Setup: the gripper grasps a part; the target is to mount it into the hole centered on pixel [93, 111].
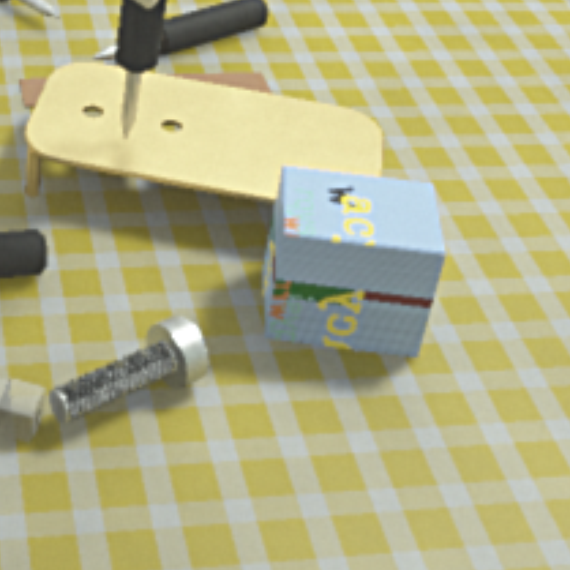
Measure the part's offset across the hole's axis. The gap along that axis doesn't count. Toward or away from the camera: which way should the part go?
Away from the camera
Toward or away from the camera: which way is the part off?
Toward the camera
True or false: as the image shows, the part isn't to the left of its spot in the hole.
True
